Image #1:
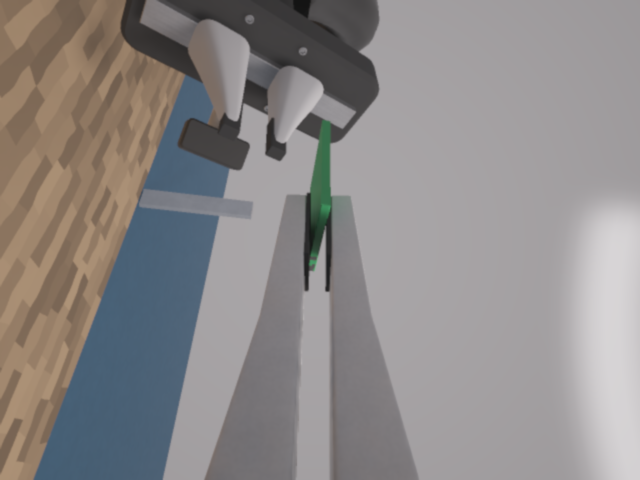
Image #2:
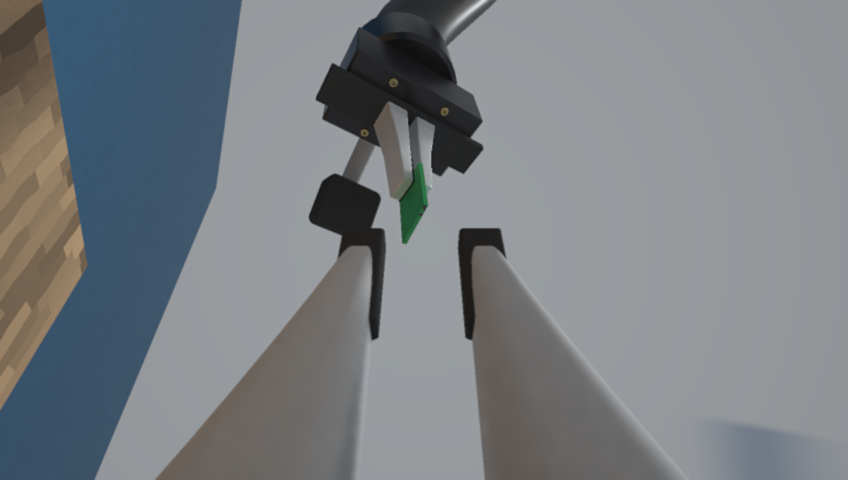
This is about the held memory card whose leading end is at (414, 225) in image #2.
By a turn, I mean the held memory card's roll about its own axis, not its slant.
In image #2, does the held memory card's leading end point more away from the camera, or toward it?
Toward
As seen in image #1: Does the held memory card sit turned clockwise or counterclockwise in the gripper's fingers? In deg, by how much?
Clockwise, 8 degrees
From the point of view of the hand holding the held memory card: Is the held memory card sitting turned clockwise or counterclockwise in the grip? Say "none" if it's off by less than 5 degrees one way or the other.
Clockwise
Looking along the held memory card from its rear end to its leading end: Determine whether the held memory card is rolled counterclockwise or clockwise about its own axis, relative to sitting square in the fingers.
Clockwise
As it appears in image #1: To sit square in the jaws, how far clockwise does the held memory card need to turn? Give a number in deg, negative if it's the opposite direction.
-8
